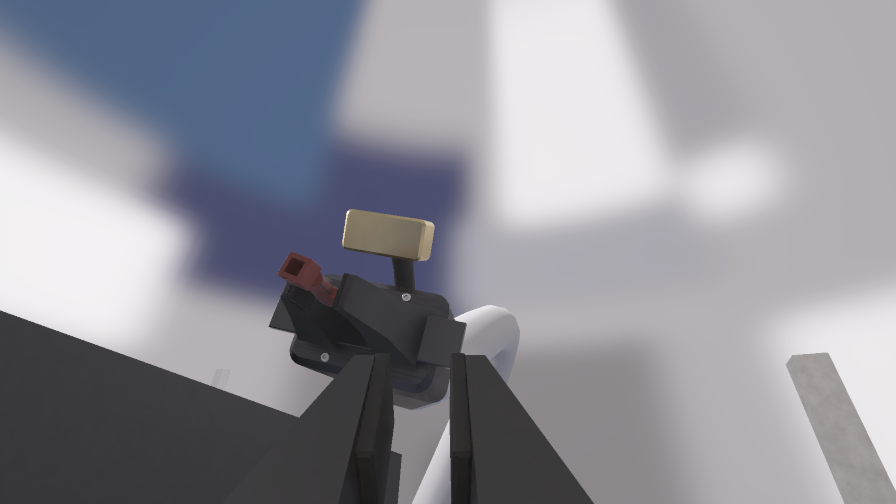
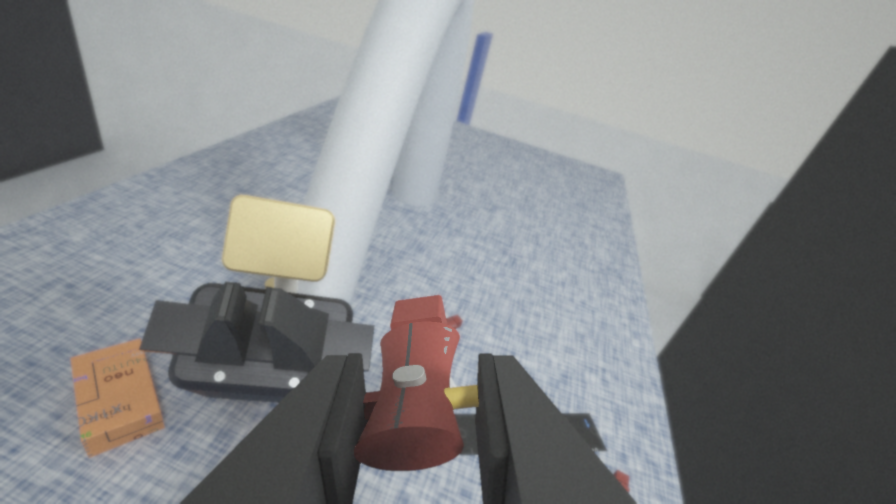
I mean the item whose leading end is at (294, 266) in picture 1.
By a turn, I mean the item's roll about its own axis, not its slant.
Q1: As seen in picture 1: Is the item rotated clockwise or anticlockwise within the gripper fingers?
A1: Clockwise
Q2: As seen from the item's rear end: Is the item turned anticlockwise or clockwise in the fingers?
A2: Anticlockwise
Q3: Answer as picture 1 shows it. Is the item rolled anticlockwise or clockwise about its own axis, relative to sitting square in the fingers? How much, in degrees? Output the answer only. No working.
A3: Clockwise, 9.8°
